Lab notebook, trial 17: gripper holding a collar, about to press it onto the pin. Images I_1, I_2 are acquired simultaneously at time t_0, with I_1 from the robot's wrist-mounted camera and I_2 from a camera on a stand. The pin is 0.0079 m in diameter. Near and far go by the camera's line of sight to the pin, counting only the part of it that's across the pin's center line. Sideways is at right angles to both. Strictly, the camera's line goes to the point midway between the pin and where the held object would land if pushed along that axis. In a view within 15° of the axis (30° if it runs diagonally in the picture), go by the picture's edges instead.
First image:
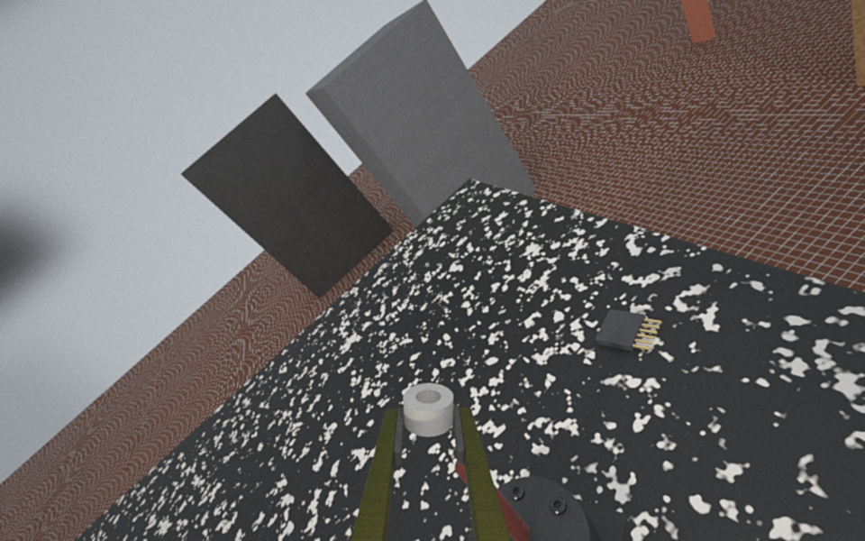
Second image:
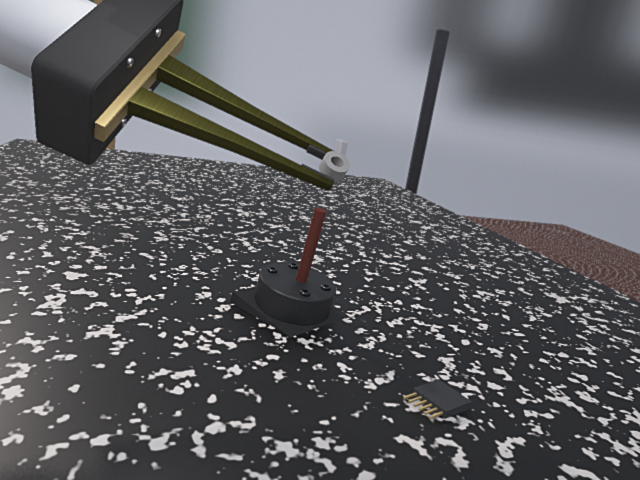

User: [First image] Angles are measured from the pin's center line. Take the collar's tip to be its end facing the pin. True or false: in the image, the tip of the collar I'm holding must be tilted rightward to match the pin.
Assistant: True

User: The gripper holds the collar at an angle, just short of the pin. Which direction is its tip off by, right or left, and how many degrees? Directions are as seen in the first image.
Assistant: Left, 32 degrees

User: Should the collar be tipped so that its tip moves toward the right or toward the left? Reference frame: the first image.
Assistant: Its tip should move toward the right.
